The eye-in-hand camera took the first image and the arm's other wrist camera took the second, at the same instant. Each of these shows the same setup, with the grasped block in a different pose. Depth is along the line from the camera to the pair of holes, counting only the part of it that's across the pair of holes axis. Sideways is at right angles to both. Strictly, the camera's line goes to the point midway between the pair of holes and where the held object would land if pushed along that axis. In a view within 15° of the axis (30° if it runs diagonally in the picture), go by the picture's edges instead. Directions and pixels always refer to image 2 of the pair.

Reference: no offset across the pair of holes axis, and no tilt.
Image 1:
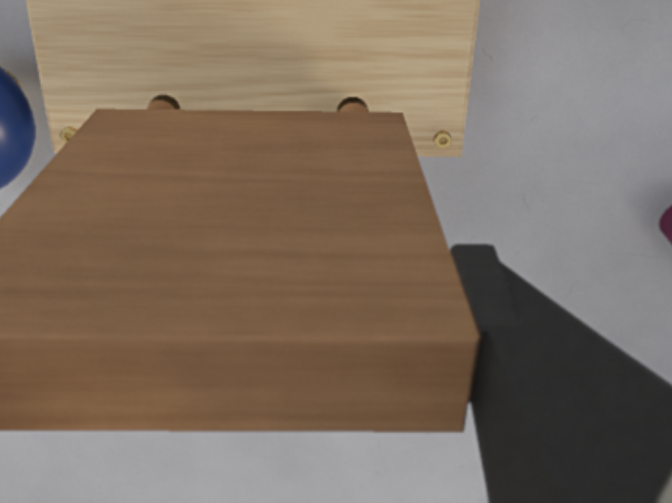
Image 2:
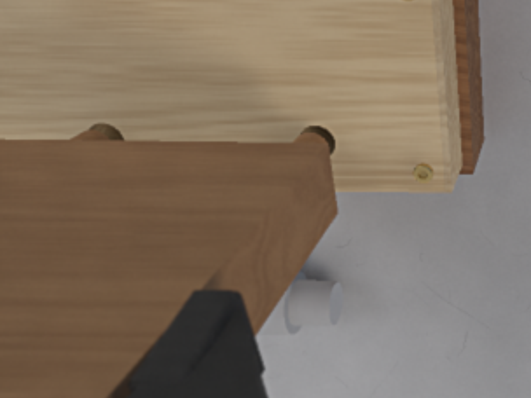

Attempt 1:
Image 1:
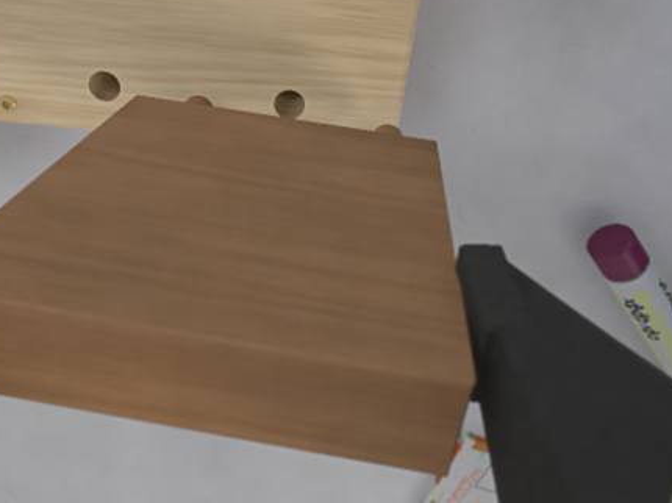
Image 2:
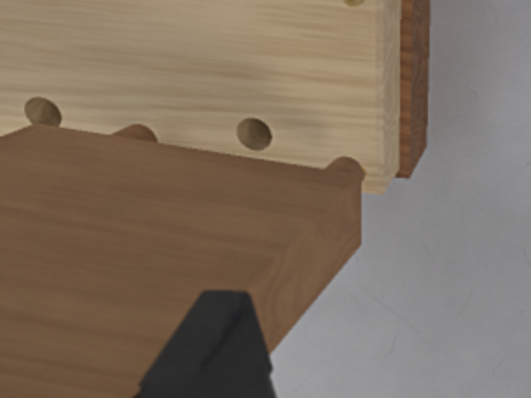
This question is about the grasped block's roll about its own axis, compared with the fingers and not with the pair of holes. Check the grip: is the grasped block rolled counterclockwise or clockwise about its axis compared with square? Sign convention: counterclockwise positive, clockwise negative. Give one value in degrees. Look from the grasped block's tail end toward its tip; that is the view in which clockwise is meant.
-6

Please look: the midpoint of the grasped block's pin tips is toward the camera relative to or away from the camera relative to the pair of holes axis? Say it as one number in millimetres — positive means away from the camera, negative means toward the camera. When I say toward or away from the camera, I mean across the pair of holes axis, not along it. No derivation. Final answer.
-17.2

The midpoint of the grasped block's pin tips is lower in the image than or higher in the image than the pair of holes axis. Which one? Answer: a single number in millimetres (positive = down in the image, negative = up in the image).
15.9

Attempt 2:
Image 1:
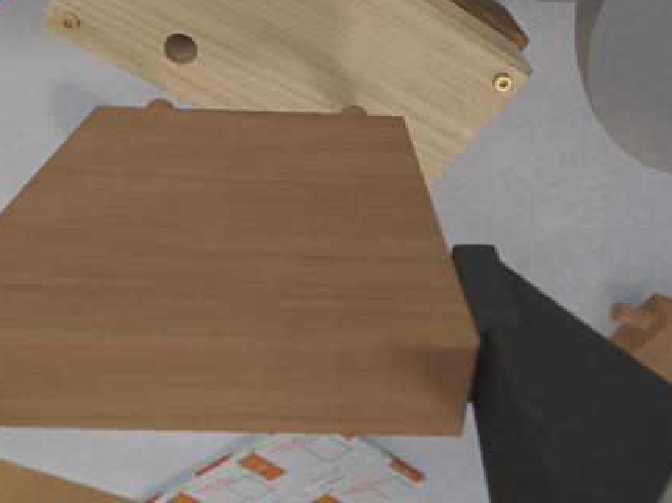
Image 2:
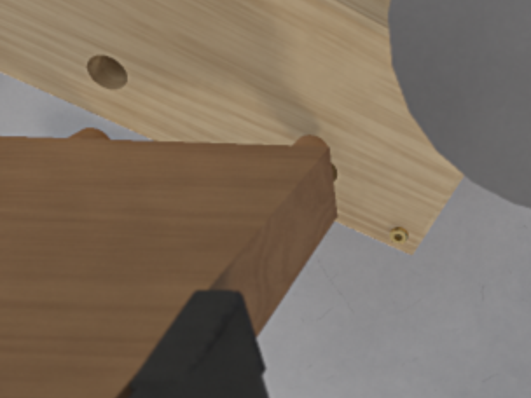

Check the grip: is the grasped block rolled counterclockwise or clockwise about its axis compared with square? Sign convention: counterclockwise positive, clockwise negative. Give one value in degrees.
-1

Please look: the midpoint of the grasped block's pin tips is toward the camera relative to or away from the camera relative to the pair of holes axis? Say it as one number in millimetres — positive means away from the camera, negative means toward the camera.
3.9

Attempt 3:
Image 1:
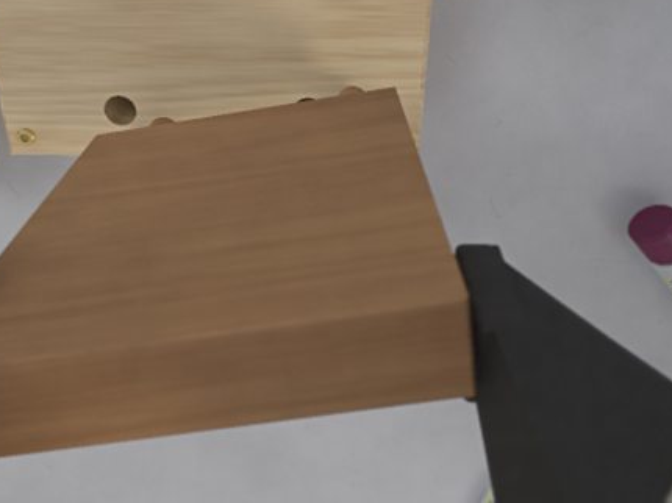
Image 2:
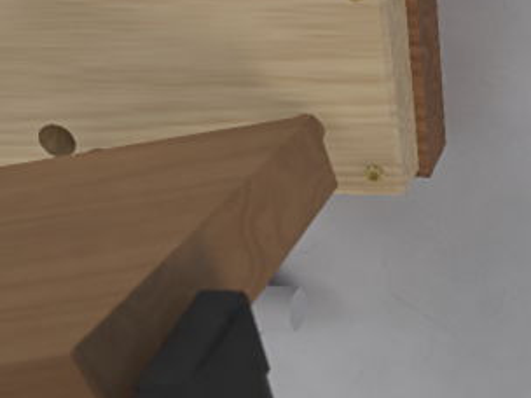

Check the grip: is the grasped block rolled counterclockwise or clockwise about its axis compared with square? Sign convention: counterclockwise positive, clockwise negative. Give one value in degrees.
11

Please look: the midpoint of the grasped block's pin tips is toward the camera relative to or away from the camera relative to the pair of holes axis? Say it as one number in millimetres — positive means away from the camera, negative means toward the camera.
-9.1
